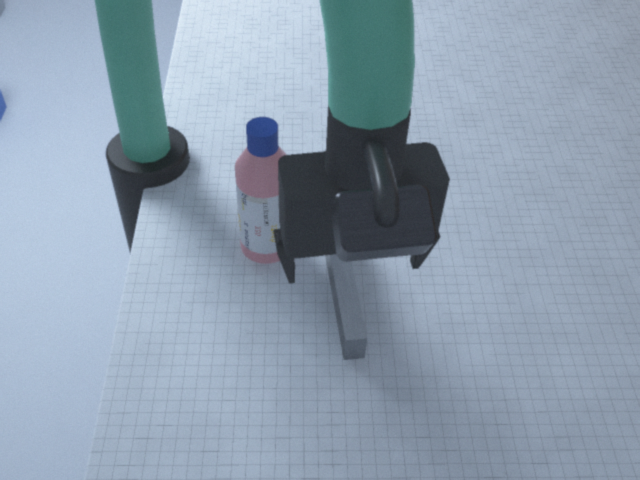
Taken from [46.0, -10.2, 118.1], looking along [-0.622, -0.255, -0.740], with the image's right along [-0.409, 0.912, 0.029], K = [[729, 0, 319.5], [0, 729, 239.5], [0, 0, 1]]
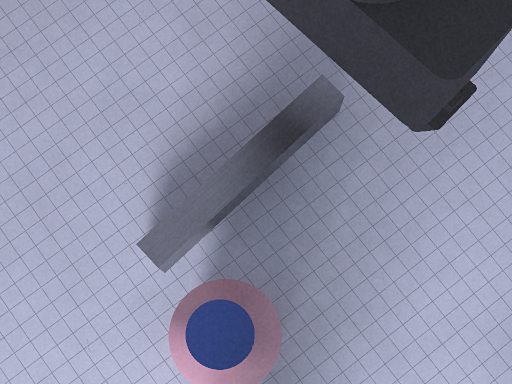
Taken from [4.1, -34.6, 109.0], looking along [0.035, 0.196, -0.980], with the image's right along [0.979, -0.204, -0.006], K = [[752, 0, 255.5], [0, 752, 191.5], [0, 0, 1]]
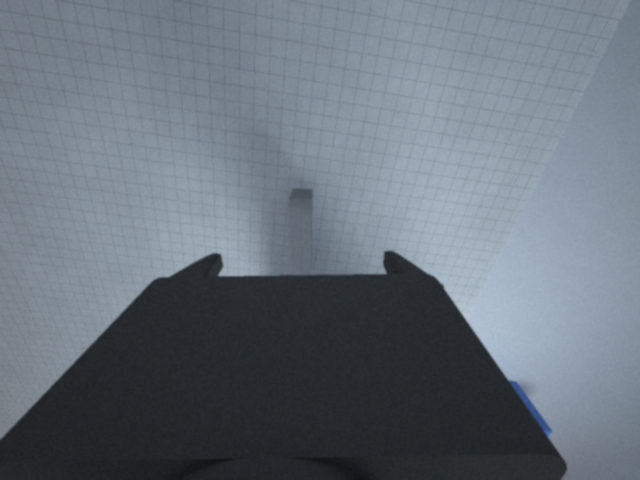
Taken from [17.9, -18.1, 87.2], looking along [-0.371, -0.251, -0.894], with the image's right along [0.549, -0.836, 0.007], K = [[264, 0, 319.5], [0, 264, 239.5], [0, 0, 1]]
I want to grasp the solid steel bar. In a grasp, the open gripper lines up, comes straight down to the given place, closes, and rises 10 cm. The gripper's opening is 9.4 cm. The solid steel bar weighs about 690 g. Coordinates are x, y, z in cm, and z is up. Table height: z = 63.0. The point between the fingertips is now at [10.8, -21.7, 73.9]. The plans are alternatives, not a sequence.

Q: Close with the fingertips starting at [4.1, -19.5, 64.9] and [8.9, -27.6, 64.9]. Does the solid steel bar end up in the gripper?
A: Yes

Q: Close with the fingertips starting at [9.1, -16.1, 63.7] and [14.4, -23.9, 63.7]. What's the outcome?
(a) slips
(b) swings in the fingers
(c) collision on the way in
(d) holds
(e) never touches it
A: a

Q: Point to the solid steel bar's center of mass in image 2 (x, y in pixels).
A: [242, 174]

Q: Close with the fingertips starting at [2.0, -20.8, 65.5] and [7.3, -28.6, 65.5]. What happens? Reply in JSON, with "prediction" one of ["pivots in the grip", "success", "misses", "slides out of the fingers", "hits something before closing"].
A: {"prediction": "success"}

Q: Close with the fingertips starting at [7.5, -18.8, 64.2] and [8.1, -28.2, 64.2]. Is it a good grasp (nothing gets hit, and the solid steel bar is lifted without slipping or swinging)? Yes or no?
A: No

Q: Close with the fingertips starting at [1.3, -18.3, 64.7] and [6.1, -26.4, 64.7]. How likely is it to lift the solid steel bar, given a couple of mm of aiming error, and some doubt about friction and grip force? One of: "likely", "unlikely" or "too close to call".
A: likely

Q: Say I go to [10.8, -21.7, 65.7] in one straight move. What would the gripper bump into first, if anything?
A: Nothing

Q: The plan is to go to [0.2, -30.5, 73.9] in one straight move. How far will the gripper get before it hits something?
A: About 10.9 cm

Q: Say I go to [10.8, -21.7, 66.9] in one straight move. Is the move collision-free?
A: Yes

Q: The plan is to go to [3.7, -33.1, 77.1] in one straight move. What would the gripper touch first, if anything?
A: Nothing

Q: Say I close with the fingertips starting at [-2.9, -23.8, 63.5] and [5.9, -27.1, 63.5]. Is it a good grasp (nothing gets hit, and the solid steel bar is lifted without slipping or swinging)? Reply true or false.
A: false

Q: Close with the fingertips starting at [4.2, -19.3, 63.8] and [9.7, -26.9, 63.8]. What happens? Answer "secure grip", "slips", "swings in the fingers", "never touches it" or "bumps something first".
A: secure grip

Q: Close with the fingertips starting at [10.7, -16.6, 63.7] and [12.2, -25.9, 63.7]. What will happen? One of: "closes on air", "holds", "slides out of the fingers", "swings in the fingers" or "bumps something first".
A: swings in the fingers
